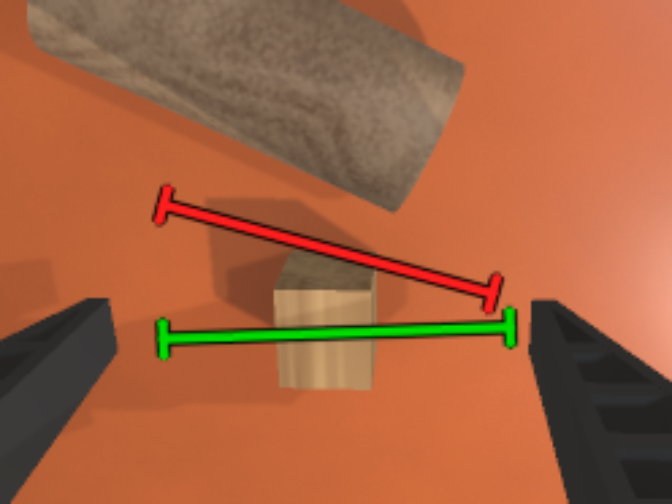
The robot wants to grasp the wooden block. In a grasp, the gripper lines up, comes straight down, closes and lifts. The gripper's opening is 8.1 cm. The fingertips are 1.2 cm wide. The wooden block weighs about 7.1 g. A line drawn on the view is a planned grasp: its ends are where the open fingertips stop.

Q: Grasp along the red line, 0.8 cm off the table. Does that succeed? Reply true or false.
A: false
